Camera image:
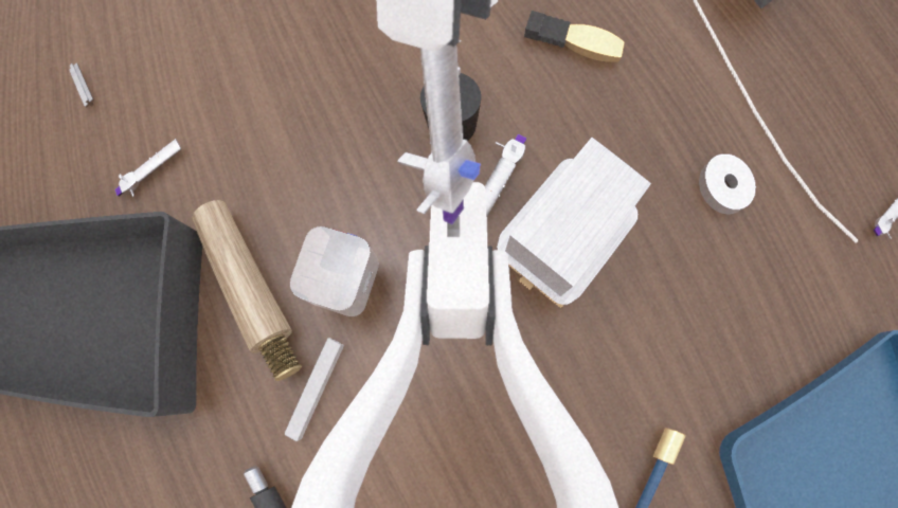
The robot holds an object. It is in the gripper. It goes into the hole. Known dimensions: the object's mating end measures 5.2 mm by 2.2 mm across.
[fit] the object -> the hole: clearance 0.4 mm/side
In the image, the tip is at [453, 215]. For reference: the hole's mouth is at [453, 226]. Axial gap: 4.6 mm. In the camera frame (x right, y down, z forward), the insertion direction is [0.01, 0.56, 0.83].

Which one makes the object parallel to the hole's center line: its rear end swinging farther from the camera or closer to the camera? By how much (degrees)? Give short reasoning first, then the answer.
Tip at [453, 215]
30 mm back along its center line: [442, 87]
If it were straight, that would be at [453, 101]
The difference has a component of 15.5 px farther from the camera
At about 3.67 px/mm, that's 15.5 / 3.67 = 4.2 mm
Its rear end leans asin(4.2 / 30) = 8° that way, so its tip points closer to the camera
=> 8 deg closer

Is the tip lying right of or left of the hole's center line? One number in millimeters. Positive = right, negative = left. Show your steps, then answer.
Tip at [453, 215], hole at [453, 226]
Gap along the axis ≈ 4.6 mm
Pushed straight in, it lands at [453, 228]
Its miss has a component of 0.7 px right
Scale that way ≈ 4.67 px/mm
Offset = 0.7 / 4.67 = 0.1 mm
=> 0.1

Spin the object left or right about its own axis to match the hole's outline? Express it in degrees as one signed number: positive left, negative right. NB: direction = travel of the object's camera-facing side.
-28

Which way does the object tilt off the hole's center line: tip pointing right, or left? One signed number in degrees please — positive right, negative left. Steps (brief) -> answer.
Tip at [453, 215]
30 mm back along its center line: [442, 87]
If it were straight, that would be at [453, 101]
The difference has a component of 10.6 px left
At about 6.04 px/mm, that's 10.6 / 6.04 = 1.8 mm
Its rear end leans asin(1.8 / 30) = 3° that way, so its tip points right
=> 3
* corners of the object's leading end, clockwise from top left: [455, 206], [464, 209], [452, 225], [443, 221]
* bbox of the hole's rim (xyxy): [446, 215, 459, 237]
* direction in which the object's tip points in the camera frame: [0.07, 0.67, 0.74]
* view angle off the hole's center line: 37 deg
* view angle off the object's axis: 47 deg
